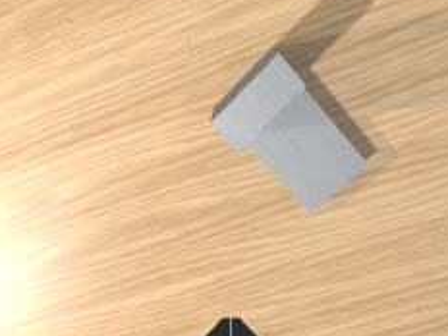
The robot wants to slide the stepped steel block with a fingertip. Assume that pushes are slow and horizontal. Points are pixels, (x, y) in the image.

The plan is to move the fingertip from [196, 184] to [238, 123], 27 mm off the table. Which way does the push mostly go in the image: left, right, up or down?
up

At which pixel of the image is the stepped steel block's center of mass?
[275, 119]

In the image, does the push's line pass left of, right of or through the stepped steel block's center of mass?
Left of it

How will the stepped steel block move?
It slides, and turns clockwise by about 20° (seen from above).
